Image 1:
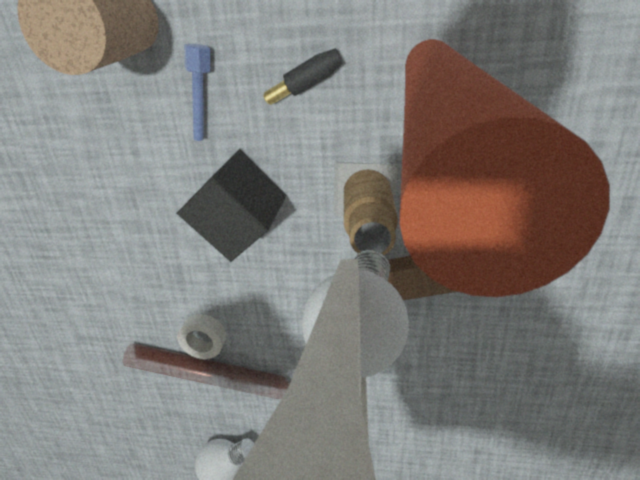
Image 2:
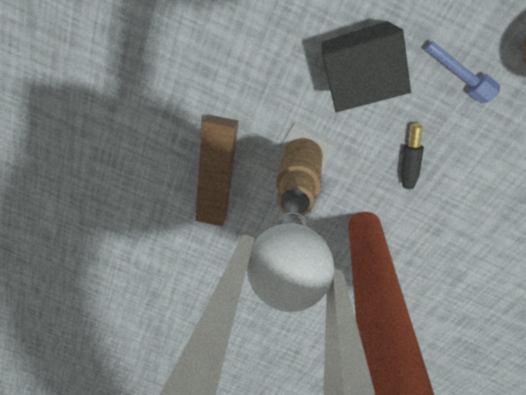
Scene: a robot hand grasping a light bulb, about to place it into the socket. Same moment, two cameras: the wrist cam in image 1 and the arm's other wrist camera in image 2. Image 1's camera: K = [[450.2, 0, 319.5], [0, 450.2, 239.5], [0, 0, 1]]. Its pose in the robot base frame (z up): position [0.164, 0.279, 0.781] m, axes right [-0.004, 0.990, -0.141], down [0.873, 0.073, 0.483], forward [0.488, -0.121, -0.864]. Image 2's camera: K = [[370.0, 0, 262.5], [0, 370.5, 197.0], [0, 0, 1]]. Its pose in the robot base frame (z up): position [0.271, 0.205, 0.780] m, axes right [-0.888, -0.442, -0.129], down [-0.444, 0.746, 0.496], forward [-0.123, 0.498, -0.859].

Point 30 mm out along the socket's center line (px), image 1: [378, 290]
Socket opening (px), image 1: [372, 238]

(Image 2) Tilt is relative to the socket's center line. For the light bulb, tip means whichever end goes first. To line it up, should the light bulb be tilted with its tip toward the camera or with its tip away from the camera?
Tilt it 11° with its tip toward the camera.

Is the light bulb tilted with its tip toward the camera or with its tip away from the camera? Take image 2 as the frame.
It's tilted 11° with its tip away from the camera.
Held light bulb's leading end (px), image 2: [291, 224]

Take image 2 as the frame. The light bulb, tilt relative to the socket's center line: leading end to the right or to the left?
Left

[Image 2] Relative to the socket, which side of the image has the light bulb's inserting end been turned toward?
Left
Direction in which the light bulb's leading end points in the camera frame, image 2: [0.09, -0.41, 0.91]
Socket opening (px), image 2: [294, 201]
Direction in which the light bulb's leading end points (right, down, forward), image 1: [0.25, -0.48, 0.84]

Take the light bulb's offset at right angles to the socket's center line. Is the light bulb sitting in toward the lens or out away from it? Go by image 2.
in

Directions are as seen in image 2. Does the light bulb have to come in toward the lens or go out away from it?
out
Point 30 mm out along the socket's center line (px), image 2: [286, 250]
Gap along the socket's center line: 1.7 cm
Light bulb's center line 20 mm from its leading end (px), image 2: [290, 253]
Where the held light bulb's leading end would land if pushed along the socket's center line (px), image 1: [368, 239]
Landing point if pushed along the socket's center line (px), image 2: [296, 199]
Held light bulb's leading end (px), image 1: [371, 265]

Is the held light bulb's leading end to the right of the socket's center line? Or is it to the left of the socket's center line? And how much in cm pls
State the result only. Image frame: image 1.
0.1 cm left

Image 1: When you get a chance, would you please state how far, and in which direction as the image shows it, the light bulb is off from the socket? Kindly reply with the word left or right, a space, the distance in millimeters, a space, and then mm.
left 1 mm
